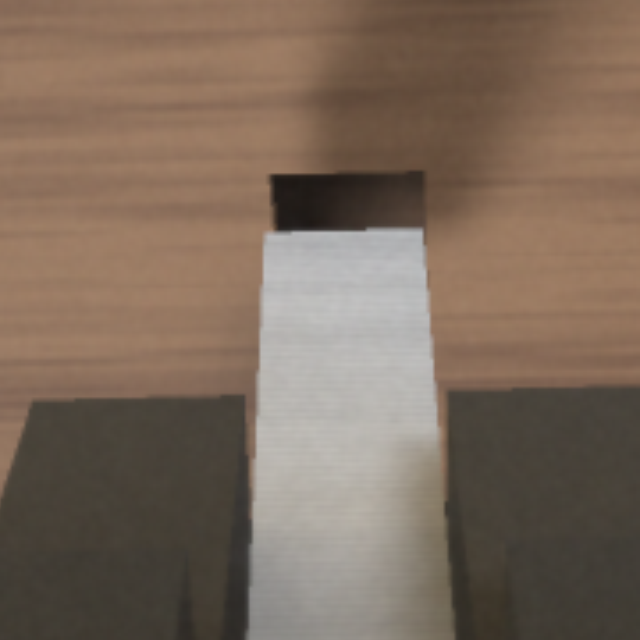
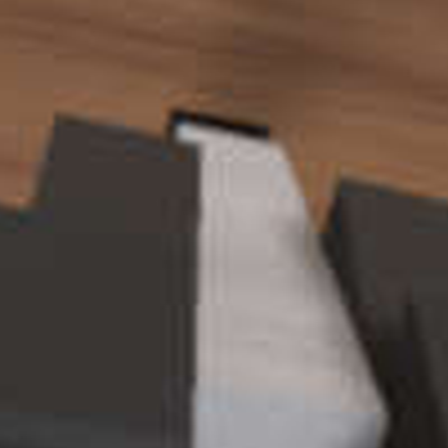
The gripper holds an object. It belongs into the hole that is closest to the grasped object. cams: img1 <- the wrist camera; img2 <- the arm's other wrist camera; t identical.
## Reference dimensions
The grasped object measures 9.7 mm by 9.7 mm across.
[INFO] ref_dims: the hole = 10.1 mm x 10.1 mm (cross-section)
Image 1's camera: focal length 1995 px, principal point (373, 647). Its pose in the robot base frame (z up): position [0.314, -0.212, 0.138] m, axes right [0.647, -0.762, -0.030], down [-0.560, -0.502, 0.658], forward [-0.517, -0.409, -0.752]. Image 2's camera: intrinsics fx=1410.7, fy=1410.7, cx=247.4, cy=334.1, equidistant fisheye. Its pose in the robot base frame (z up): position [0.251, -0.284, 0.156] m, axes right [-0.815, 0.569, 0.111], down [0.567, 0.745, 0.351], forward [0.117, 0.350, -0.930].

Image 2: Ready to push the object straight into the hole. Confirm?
Not yet. Tilt the object's tail end 2.8° right, pivoting on its tip. Then push it straight in.
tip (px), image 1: (345, 299)
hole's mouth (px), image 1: (350, 242)
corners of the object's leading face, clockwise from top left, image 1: (264, 232), (422, 228), (422, 362), (272, 366)
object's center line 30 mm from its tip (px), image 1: (351, 604)
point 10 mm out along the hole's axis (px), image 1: (344, 323)
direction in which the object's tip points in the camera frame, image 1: [-0.02, -0.66, 0.75]
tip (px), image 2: (217, 184)
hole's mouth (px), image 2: (210, 165)
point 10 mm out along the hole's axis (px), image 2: (220, 191)
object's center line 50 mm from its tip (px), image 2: (252, 388)
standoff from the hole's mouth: 7.2 mm
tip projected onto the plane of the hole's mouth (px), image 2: (210, 166)
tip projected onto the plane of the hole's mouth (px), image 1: (350, 241)
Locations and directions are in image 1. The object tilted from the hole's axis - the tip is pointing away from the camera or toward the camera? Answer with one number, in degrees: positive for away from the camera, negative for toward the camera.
0.3
